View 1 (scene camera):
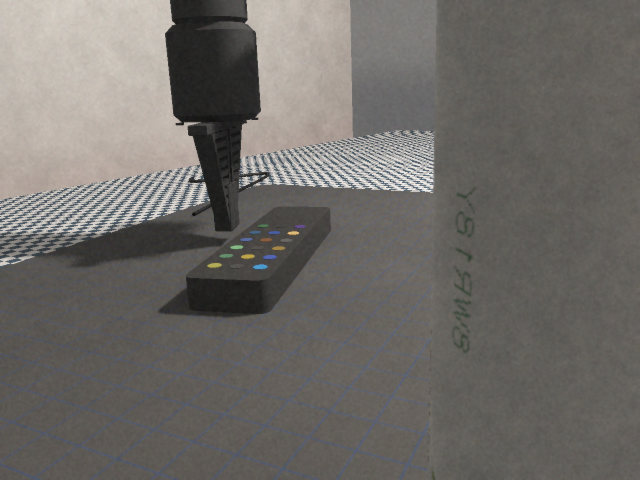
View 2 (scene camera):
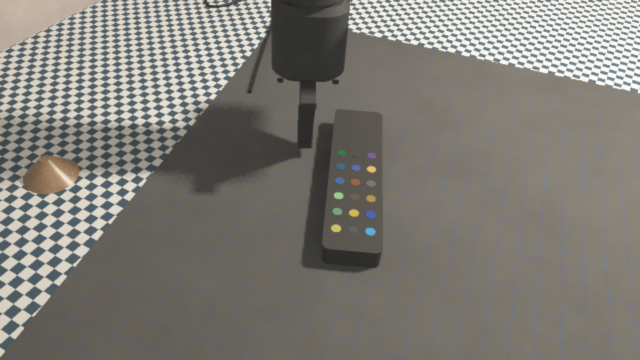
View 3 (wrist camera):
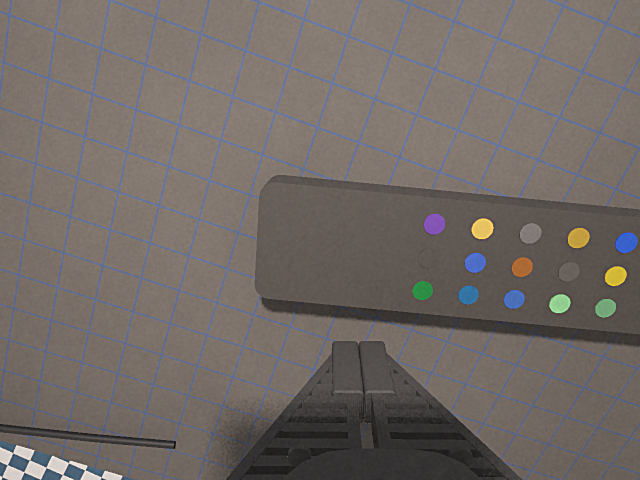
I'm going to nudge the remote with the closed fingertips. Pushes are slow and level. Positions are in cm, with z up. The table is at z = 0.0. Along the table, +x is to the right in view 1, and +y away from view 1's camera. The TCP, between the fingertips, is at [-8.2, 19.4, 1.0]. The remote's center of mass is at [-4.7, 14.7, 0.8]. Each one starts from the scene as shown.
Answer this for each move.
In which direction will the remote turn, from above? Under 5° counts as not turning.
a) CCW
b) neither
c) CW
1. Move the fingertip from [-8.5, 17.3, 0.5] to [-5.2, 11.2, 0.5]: a
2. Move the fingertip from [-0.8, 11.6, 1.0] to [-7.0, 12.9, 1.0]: c
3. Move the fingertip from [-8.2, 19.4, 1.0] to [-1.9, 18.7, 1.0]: c
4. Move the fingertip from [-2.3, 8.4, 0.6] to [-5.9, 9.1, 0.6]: c
